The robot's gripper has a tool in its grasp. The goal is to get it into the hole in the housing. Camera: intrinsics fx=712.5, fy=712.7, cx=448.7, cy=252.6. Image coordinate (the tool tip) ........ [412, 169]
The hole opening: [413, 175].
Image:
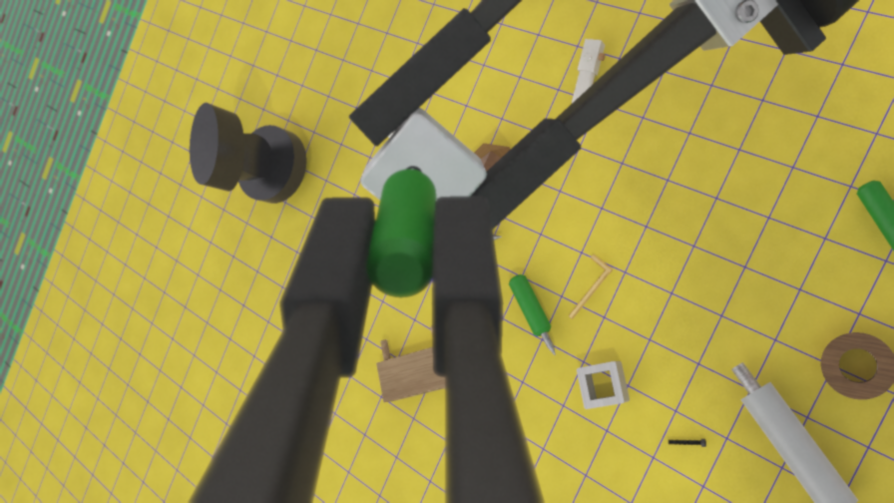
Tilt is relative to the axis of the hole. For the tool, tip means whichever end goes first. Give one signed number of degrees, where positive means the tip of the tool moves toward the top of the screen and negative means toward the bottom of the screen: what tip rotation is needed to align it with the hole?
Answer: -8
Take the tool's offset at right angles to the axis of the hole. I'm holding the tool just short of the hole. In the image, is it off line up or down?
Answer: up
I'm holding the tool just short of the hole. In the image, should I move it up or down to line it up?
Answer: down
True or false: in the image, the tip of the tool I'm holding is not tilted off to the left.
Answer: True
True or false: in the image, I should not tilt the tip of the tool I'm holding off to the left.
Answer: False
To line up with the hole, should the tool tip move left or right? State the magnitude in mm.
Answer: 0 mm
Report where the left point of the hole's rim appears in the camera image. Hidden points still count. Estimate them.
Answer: [403, 175]
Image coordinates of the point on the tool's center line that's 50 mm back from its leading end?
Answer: [401, 261]
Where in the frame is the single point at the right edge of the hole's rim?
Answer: [422, 175]
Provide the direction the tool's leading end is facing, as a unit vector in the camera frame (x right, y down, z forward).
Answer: [-0.01, -0.44, 0.90]
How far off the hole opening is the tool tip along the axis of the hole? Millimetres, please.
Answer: Hard to tell from nearly end-on: roughly 0 to 17 mm. A look from the side would settle it.
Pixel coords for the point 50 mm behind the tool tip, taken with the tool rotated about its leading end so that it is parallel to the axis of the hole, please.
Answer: [407, 223]
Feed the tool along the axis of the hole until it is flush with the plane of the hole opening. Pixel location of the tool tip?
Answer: [412, 164]
